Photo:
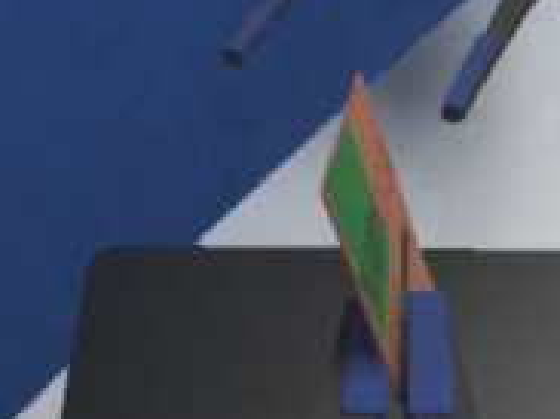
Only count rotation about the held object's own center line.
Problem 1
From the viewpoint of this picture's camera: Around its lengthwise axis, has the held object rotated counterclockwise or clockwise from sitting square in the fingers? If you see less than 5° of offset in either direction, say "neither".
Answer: Counterclockwise
